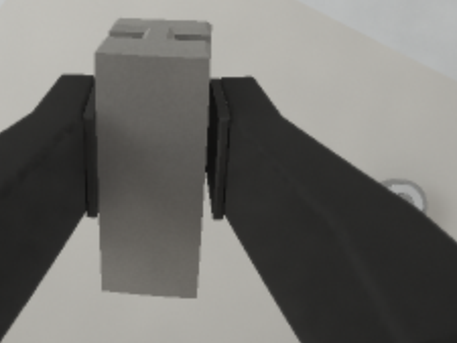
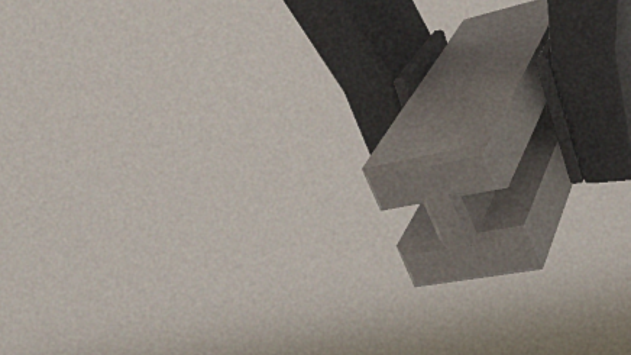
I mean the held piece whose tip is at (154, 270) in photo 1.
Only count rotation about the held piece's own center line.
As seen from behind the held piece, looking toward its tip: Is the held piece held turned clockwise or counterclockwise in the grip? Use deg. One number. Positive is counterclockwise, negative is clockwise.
-6
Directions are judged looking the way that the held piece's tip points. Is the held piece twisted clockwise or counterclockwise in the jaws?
clockwise
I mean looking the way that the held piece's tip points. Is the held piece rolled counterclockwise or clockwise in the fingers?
clockwise
